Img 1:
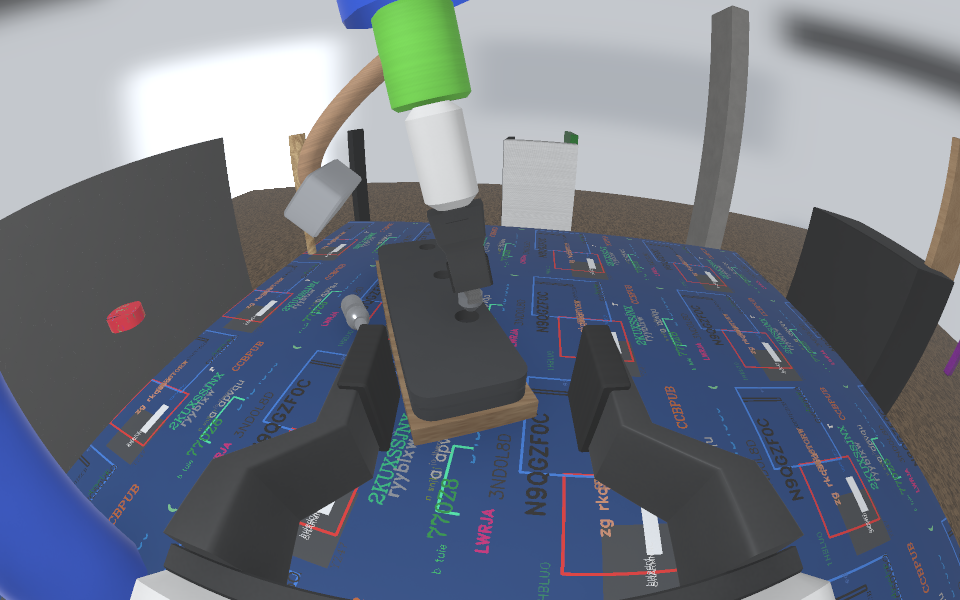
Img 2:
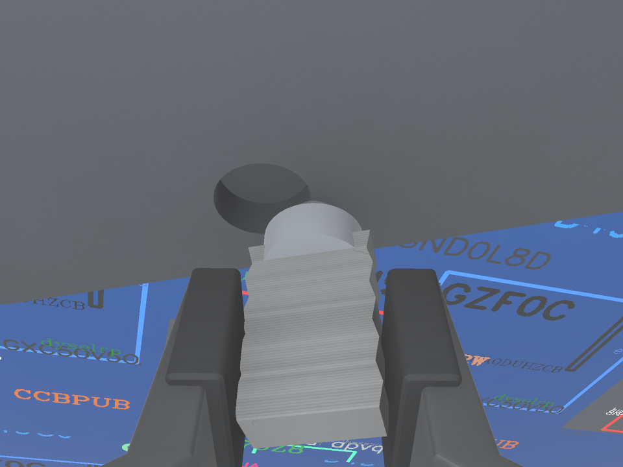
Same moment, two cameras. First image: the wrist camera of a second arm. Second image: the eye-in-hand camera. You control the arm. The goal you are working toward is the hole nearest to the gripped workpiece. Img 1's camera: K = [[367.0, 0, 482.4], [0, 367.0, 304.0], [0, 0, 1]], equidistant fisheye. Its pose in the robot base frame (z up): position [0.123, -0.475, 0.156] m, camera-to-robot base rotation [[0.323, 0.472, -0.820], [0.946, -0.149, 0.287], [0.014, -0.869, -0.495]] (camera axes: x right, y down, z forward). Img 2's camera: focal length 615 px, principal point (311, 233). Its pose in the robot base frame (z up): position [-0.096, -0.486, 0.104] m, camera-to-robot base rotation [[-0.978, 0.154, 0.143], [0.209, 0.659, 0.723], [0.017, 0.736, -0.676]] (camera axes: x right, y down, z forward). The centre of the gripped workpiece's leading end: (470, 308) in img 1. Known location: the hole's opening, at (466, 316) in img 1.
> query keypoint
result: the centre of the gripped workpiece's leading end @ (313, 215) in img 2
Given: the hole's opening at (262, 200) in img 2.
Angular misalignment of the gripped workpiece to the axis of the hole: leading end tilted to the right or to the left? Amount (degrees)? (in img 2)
right, 1 deg
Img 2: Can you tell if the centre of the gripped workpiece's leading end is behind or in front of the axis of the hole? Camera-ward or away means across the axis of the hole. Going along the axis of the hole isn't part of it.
behind
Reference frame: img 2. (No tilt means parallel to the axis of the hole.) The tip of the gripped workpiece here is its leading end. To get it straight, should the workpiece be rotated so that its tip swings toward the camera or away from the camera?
Toward the camera
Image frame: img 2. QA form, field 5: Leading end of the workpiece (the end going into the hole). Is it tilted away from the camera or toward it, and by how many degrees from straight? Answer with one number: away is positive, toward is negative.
2°
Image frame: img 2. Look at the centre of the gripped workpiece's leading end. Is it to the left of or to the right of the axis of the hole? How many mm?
right, 8.7 mm
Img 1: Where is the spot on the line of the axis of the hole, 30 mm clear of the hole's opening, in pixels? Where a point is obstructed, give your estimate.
(466, 274)
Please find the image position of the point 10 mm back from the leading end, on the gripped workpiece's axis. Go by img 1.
(470, 296)
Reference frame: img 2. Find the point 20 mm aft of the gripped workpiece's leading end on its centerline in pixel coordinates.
(313, 308)
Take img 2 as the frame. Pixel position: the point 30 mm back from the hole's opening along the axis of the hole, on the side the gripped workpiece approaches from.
(254, 356)
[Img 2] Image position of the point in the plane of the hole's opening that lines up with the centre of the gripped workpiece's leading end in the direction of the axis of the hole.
(313, 214)
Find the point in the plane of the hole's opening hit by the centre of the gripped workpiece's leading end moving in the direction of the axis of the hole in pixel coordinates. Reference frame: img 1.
(470, 309)
